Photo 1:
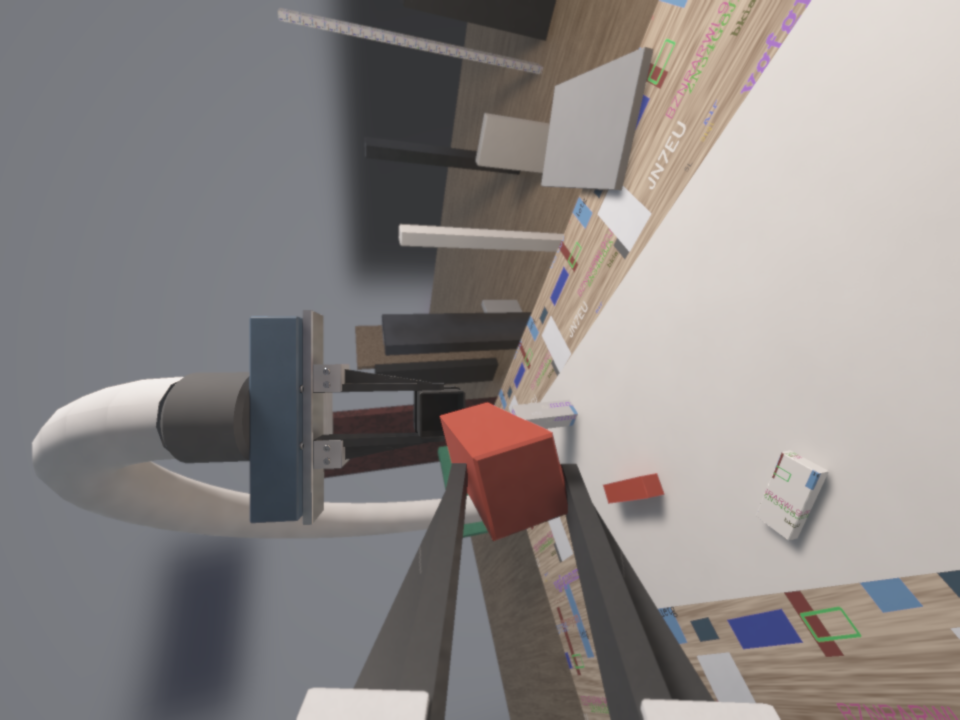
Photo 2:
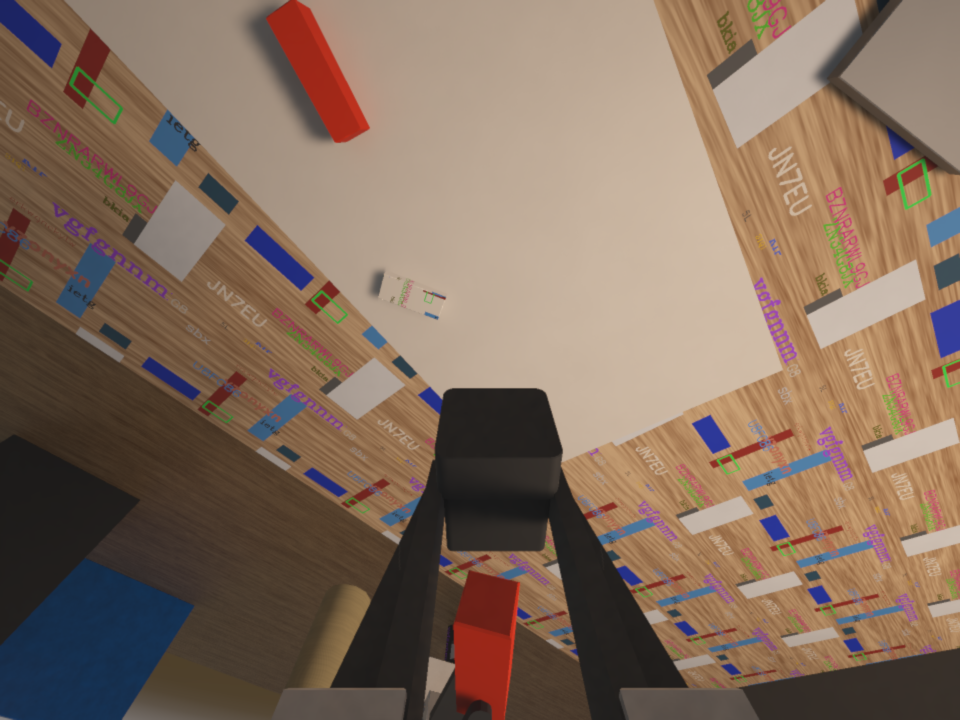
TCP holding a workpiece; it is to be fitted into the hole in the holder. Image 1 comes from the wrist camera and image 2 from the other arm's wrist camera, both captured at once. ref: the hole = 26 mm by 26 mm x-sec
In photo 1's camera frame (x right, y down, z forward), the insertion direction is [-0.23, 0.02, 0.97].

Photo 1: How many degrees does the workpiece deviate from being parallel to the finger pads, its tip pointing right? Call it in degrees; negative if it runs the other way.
-15.3
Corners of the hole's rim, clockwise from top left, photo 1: [421, 394], [463, 393], [463, 434], [421, 437]
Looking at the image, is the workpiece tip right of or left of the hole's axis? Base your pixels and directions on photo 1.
Right
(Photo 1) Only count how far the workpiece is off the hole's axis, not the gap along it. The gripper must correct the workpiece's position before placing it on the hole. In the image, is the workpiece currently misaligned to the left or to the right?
To the right
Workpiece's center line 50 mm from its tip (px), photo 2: [485, 664]
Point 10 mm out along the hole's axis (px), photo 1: [445, 416]
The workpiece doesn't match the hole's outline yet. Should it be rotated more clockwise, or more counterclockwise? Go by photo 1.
It should be rotated more clockwise.
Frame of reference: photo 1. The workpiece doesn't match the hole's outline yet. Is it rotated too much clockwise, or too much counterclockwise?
It's rotated too much counterclockwise.
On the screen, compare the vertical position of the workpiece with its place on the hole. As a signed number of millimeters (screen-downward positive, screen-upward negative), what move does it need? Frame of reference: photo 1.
-1.0 mm
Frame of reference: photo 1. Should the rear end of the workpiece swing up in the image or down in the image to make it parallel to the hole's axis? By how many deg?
Up, 0.8°
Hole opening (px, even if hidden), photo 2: [494, 511]
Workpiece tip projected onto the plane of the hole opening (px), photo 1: [450, 416]
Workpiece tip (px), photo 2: [488, 601]
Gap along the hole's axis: 58.6 mm
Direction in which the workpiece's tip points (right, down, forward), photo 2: [0.01, -0.89, -0.45]
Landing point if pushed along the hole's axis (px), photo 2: [490, 499]
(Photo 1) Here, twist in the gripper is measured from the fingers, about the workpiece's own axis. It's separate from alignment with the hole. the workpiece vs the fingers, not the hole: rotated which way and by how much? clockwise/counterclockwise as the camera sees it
counterclockwise, 13.6°
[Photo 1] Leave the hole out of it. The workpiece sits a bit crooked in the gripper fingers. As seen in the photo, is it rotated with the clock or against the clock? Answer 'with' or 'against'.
against
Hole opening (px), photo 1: [442, 414]
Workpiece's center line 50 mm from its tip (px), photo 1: [498, 460]
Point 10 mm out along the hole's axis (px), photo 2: [493, 531]
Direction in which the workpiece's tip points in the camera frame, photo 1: [-0.22, 0.01, 0.98]
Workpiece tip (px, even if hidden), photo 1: [469, 432]
